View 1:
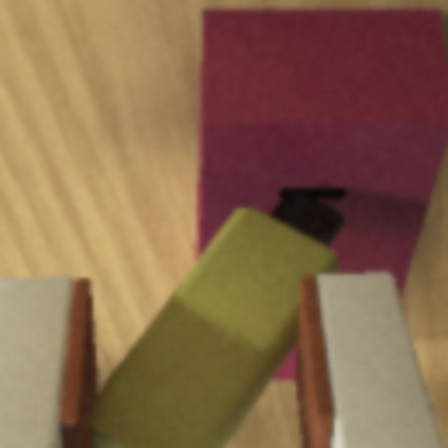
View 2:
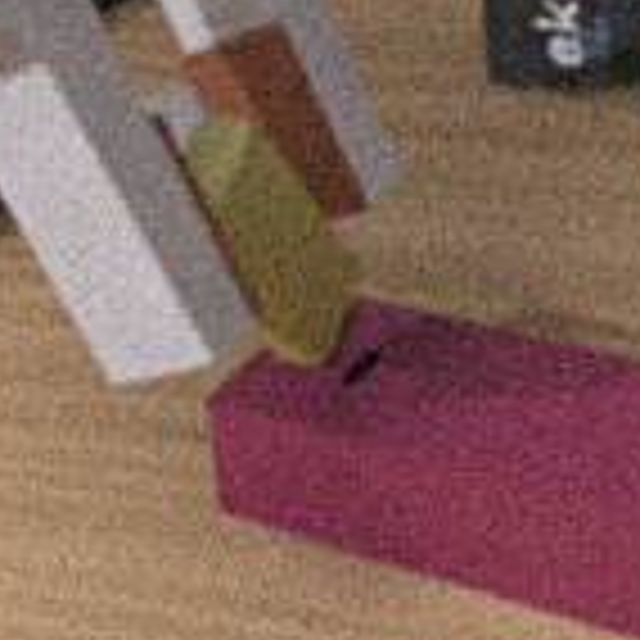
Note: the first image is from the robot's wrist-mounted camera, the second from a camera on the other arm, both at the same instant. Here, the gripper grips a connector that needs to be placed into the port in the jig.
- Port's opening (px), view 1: [312, 193]
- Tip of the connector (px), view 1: [317, 205]
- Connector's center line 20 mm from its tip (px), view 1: [231, 324]
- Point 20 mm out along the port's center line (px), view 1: [320, 333]
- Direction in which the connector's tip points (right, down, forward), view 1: [0.53, -0.74, 0.41]
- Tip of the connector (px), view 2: [338, 335]
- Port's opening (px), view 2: [361, 367]
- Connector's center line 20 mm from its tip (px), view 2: [278, 259]
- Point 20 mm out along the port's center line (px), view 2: [350, 226]
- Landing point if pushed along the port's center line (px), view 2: [341, 362]
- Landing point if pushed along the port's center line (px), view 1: [315, 179]
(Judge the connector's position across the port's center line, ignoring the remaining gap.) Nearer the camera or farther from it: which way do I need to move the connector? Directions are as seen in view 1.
Farther from it.
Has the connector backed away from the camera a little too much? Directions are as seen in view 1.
No
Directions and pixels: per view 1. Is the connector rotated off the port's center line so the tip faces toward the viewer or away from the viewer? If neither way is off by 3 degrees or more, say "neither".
Away
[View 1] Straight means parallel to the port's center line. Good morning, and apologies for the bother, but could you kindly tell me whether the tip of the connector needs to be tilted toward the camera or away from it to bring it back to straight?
Toward
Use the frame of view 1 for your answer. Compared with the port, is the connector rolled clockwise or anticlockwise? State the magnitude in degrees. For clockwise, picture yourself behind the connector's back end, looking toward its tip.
1 degree anticlockwise
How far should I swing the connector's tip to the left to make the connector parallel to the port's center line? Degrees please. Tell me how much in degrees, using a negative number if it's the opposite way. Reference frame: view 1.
+33
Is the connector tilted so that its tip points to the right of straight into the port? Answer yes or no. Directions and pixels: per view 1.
yes
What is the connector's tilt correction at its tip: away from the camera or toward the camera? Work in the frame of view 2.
The tip needs 28° toward the camera.
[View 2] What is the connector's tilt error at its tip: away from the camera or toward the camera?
The tip is off by 28° away from the camera.
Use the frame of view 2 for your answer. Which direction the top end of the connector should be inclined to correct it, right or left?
It should be inclined to the right.
